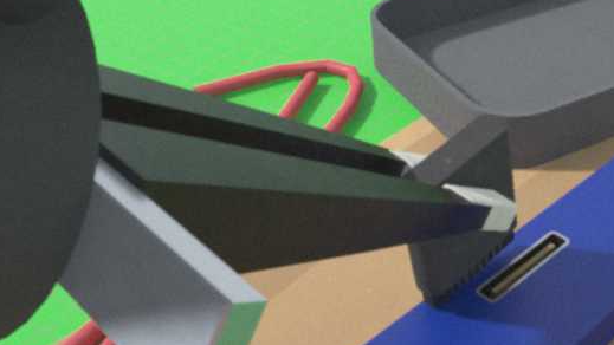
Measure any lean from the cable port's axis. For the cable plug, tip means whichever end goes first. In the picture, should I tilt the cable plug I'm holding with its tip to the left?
Yes

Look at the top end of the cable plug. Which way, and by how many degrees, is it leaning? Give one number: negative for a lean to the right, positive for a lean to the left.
+5.4°

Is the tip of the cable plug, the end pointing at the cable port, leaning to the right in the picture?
Yes

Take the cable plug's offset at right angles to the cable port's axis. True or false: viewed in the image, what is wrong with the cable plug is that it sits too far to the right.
False

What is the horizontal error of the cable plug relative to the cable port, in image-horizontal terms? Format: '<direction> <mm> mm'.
left 15 mm

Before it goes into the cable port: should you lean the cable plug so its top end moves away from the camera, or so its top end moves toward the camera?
away

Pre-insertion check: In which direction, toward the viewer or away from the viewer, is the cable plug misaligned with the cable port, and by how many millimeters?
Toward the viewer, 5 mm

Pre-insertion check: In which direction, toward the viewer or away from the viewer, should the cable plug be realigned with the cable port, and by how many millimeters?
Away from the viewer, 5 mm
